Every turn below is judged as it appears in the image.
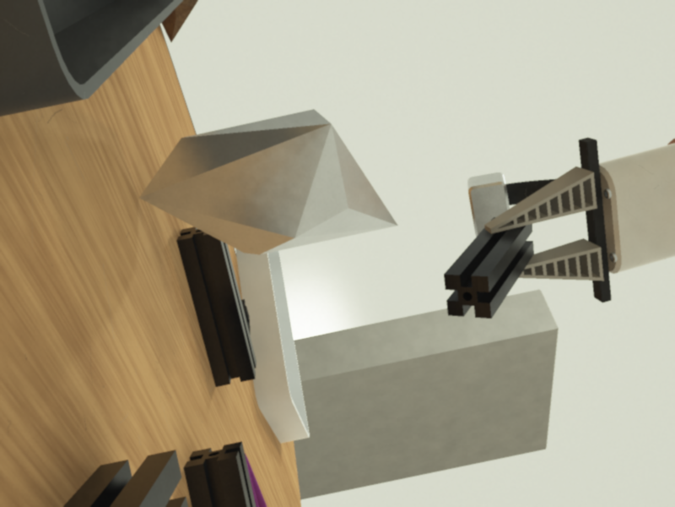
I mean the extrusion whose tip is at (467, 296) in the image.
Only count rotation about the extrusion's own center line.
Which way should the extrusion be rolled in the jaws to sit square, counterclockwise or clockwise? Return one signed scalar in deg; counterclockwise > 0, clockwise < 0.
3
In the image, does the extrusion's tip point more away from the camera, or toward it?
toward
